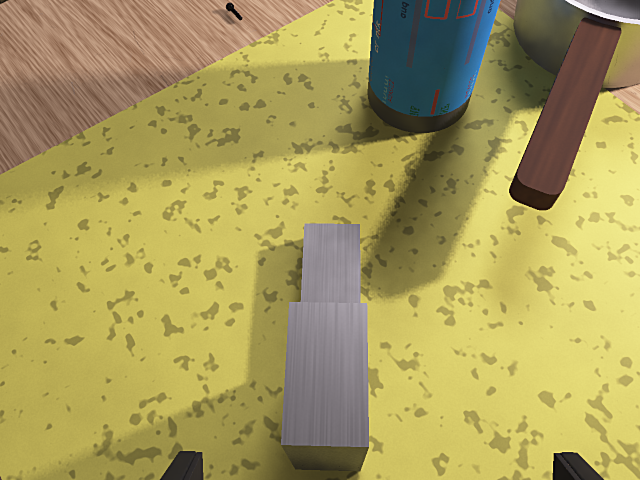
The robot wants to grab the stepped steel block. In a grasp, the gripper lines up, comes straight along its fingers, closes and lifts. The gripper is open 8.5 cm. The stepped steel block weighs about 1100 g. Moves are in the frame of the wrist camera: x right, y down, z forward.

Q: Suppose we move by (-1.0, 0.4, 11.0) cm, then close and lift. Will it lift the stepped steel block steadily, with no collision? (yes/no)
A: yes

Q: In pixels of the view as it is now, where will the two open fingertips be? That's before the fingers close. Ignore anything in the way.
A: (233, 380) and (426, 380)

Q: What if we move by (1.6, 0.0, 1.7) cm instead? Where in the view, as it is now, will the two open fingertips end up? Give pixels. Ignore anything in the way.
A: (272, 449) and (582, 450)

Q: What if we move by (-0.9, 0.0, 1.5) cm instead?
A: (181, 452) and (494, 453)

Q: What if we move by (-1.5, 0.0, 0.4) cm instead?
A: (149, 469) and (486, 470)

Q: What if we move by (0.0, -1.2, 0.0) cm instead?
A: (203, 427) and (552, 427)

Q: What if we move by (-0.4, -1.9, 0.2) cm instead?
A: (188, 394) and (531, 394)

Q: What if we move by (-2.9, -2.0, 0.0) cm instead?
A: (85, 393) and (431, 393)

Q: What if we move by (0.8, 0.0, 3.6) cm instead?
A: (254, 427) and (530, 428)
